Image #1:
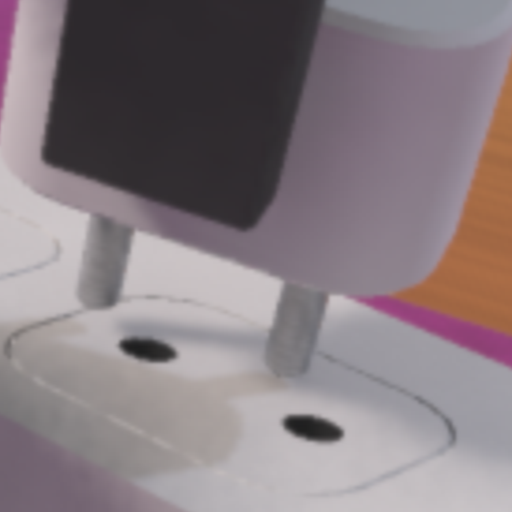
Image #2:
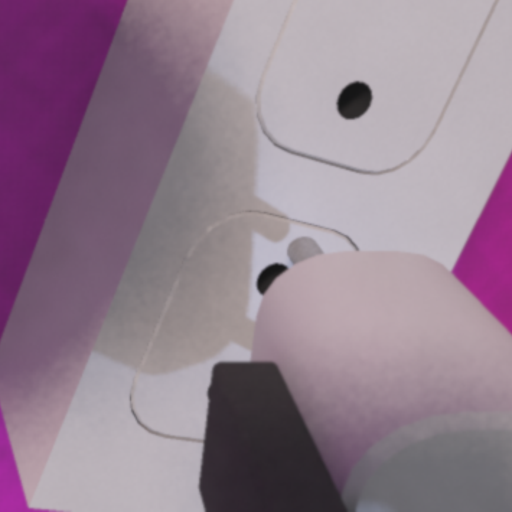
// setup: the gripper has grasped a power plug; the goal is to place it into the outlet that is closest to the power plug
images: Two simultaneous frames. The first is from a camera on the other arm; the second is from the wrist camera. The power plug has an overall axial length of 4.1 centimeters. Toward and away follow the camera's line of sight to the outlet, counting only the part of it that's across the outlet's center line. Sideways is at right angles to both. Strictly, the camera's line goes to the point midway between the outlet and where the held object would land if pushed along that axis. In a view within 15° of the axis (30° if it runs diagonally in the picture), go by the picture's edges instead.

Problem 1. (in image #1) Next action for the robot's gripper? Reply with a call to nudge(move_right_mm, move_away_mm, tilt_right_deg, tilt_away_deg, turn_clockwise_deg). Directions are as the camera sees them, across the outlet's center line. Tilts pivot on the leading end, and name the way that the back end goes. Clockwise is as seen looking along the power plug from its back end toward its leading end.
nudge(4.6, -6.5, -1, 13, 20)

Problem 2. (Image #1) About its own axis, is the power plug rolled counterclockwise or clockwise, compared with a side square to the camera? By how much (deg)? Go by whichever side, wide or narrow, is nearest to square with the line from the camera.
clockwise, 12.4°
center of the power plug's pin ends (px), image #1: [189, 332]
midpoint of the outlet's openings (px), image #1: [228, 388]
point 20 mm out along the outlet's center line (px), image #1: [276, 182]
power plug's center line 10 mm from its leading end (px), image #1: [210, 244]
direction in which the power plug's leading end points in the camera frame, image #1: [-0.08, 0.73, 0.68]
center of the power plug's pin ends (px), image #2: [292, 304]
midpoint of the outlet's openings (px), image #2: [248, 335]
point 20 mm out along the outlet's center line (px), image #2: [334, 435]
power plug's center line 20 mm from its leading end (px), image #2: [354, 411]
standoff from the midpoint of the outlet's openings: 2.0 mm
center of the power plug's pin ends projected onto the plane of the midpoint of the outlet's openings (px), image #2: [284, 296]
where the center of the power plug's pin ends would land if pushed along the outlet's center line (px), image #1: [185, 351]
